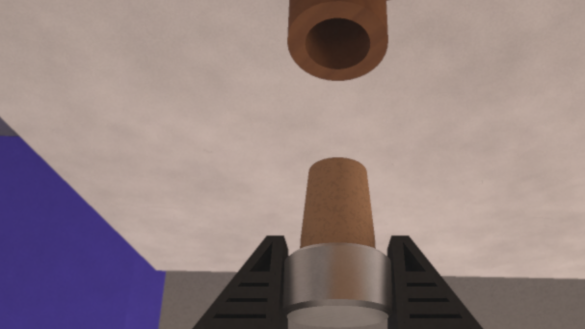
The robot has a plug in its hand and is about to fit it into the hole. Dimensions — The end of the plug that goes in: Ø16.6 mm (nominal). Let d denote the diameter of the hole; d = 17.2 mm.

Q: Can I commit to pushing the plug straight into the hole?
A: Yes. It's lined up and straight, so slide it straight in.
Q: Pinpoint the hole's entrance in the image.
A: (337, 45)
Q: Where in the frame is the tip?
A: (337, 173)
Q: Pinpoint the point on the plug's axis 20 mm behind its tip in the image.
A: (337, 252)
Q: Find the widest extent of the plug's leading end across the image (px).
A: 58
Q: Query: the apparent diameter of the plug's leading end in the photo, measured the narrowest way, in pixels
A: 30
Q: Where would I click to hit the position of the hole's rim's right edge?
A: (370, 45)
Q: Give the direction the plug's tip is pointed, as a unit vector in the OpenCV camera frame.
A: [0.00, -0.94, 0.33]
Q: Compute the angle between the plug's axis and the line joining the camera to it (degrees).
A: 60
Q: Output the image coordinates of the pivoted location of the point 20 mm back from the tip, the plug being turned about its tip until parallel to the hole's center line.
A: (337, 252)
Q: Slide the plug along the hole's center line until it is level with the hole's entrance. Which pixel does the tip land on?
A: (337, 45)
